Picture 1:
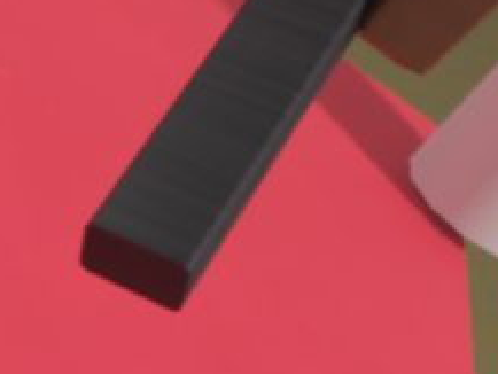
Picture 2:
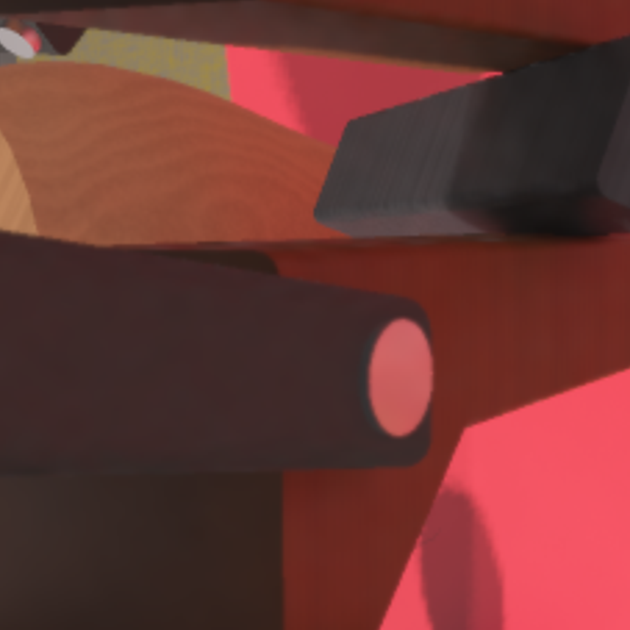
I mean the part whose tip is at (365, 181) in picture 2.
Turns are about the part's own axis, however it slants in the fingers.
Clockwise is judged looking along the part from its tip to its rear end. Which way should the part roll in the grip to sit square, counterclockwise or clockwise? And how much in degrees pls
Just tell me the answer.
clockwise, 22 deg
